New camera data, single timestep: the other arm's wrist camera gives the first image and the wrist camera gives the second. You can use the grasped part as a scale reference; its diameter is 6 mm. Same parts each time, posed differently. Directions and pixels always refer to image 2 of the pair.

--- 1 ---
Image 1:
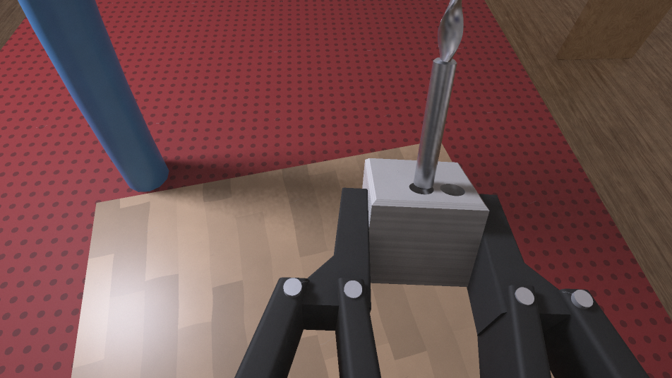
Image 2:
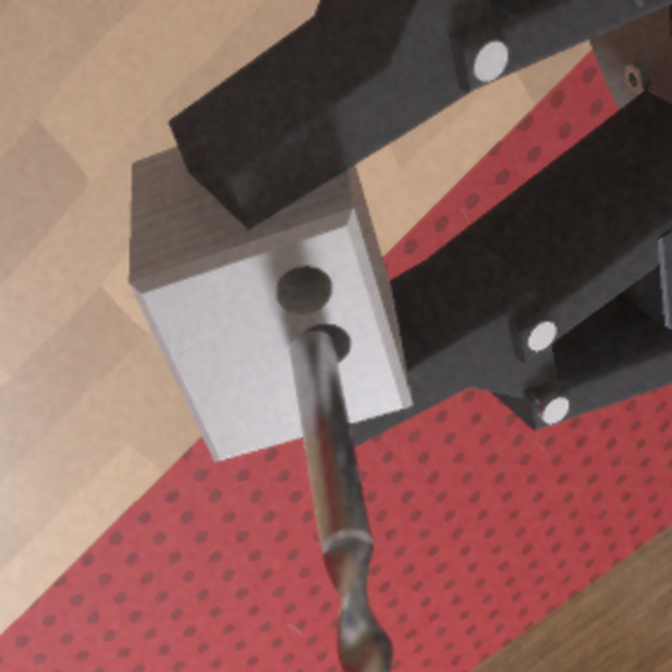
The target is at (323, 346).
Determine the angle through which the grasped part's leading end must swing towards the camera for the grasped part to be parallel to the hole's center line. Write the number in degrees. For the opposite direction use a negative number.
0

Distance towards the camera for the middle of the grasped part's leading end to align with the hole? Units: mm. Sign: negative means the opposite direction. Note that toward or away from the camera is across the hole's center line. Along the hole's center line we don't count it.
-0.5

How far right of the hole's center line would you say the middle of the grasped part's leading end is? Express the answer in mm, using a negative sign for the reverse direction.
-1.6

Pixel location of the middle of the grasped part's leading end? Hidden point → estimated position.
(311, 346)

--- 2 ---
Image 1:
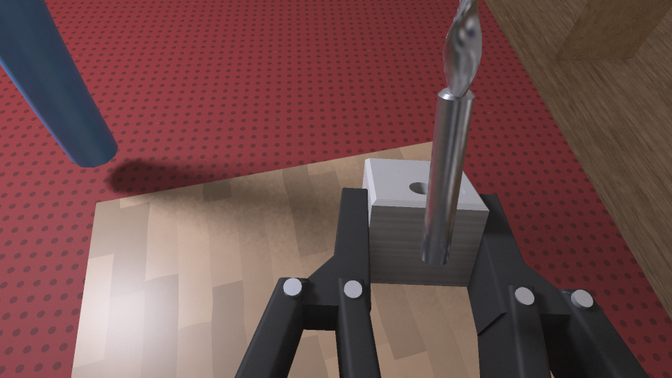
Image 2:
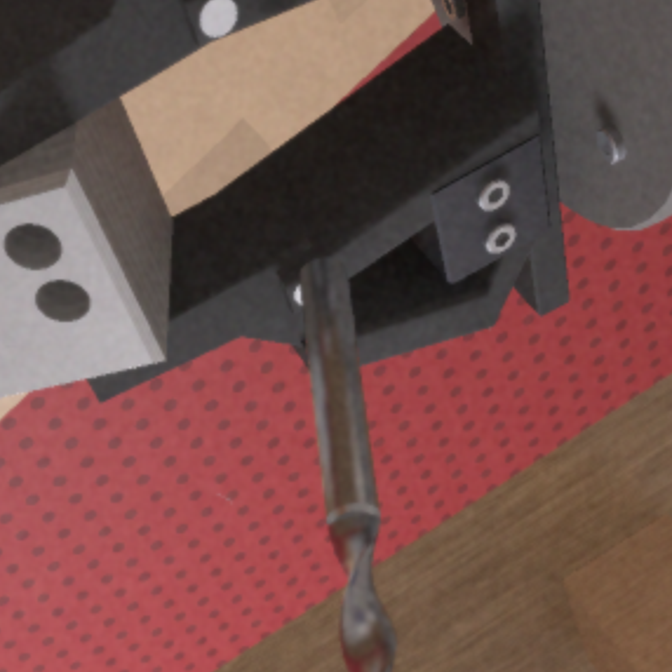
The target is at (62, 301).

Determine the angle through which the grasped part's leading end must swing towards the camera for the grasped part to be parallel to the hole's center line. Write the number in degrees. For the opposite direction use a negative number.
-4

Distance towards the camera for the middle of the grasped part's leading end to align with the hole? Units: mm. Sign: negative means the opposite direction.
-7.7

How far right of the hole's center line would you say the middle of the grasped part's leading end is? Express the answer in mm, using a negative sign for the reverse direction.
32.9

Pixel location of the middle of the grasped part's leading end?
(322, 271)

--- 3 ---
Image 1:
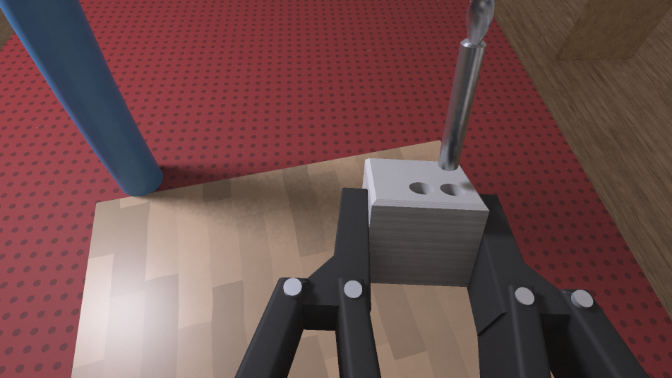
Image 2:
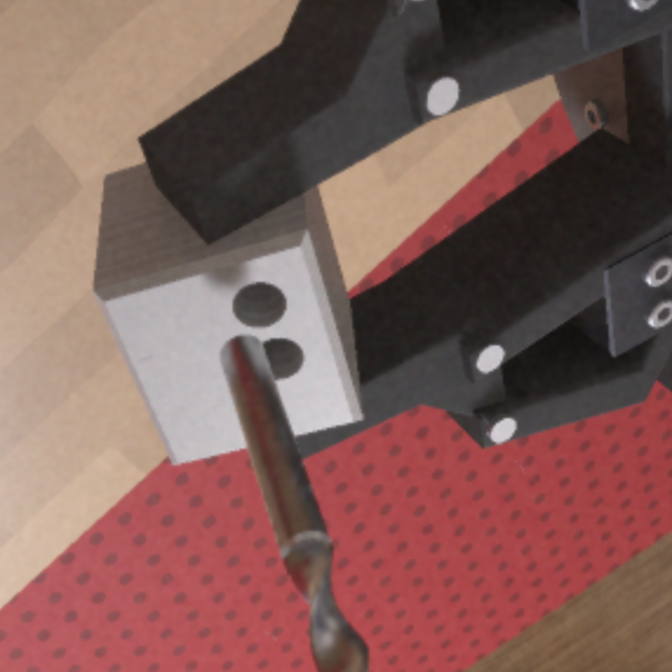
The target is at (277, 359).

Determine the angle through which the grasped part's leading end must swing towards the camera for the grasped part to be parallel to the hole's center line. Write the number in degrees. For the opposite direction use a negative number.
-1

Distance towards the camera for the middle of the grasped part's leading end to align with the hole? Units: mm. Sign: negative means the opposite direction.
-6.6

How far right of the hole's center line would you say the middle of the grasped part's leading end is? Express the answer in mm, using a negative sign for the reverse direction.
-5.0

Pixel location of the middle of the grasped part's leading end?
(240, 350)

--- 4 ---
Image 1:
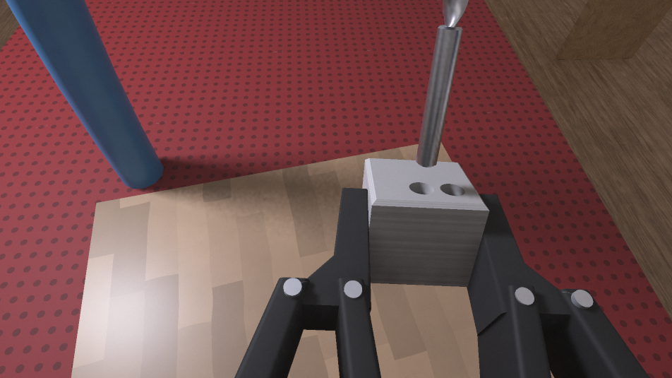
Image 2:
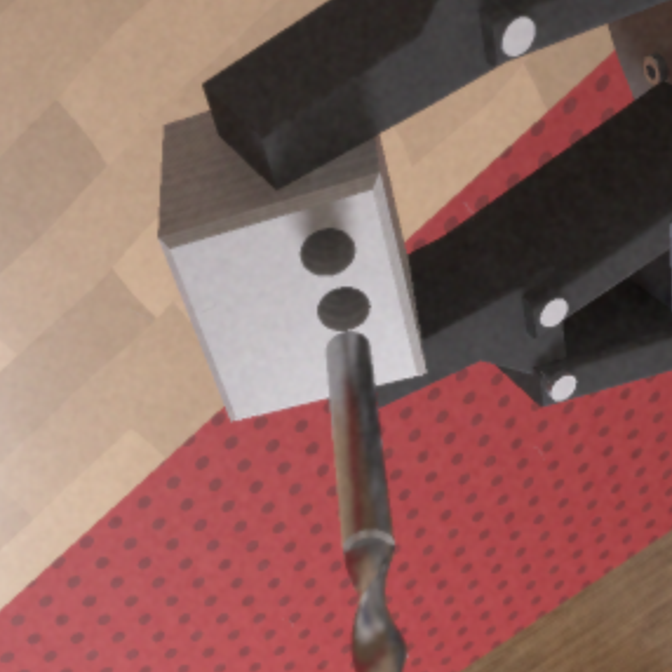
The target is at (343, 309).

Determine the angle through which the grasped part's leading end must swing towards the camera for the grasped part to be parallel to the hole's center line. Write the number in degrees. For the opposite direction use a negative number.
0

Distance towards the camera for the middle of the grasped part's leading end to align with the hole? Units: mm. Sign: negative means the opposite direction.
0.0

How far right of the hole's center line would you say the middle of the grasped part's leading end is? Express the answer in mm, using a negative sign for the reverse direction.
0.0

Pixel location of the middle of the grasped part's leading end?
(347, 346)
